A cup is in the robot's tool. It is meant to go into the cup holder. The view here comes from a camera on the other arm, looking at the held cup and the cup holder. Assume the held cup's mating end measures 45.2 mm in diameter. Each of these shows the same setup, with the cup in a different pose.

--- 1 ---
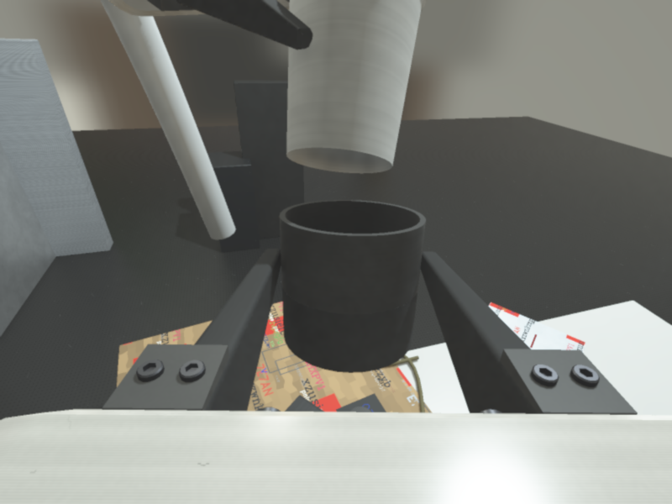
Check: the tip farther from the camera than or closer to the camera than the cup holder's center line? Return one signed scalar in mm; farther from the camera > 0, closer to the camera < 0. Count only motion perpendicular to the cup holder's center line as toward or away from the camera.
14

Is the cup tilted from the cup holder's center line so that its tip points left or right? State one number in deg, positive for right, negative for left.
-4

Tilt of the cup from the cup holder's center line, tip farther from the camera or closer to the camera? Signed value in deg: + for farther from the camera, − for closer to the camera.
-18
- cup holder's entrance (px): [352, 214]
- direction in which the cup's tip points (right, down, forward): [-0.10, 0.99, 0.04]

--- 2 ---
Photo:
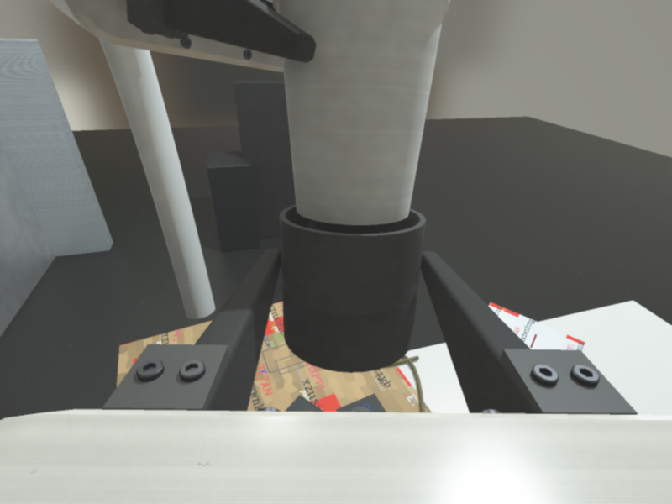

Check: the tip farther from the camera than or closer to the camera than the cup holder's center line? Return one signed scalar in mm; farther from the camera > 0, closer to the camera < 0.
0

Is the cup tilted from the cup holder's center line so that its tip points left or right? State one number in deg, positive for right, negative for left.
0

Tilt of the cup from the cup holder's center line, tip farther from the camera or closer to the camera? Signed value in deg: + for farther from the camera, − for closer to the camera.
0
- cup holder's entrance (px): [352, 214]
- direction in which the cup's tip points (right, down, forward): [-0.02, 0.94, 0.34]
